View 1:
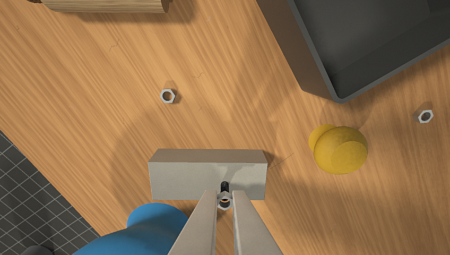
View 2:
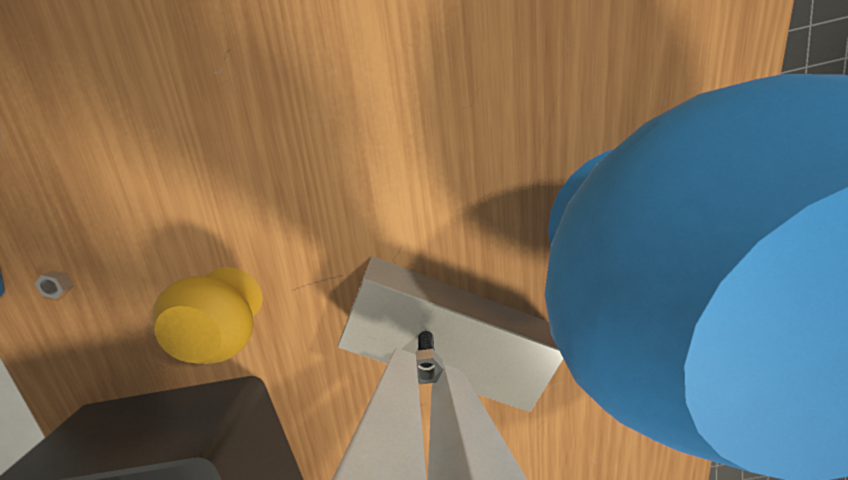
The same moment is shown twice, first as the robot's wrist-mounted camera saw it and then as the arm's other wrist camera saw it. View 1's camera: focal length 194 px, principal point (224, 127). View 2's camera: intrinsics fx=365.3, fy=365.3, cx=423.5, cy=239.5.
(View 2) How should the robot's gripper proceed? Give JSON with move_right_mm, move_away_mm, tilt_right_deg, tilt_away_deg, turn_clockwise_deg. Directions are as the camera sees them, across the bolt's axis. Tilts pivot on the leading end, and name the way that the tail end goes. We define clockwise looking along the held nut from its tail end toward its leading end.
{"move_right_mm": 0.0, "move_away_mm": 0.0, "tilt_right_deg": 0, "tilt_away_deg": 0, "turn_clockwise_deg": 0}
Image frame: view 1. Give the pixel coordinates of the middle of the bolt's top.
(224, 197)
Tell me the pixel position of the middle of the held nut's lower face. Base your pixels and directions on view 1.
(224, 197)
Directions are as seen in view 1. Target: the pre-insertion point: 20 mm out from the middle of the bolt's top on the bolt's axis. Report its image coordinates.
(224, 221)
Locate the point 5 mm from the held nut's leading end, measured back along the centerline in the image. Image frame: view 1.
(224, 203)
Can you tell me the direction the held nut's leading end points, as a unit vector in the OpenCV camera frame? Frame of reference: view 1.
[-0.01, -0.31, 0.95]
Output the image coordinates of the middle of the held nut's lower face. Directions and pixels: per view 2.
(426, 361)
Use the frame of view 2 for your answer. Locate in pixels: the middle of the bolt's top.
(426, 361)
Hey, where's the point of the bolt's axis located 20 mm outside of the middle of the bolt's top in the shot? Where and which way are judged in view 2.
(427, 405)
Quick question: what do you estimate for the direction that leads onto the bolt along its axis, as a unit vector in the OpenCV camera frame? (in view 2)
[-0.01, -0.31, 0.95]
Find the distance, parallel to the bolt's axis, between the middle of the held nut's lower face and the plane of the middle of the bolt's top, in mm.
0.1 mm
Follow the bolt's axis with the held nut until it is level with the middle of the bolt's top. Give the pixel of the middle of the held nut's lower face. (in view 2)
(426, 361)
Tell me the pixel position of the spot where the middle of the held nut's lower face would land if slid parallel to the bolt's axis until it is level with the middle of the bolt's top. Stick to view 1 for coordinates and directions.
(224, 197)
